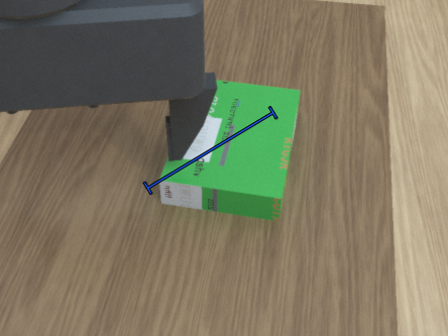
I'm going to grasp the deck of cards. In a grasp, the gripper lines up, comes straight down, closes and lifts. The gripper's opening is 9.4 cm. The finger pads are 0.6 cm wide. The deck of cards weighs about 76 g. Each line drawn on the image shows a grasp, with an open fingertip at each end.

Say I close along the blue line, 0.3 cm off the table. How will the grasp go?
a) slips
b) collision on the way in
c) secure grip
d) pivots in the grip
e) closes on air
b
